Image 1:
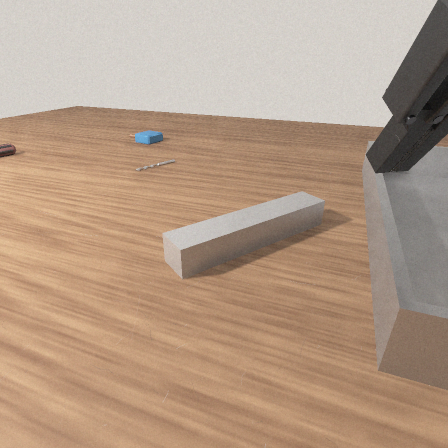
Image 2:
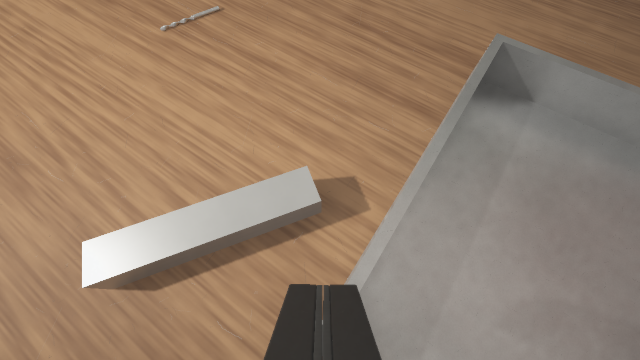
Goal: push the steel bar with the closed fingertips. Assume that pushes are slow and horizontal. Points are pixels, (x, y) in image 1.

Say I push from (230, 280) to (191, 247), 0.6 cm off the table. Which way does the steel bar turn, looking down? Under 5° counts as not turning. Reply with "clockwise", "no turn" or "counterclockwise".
clockwise
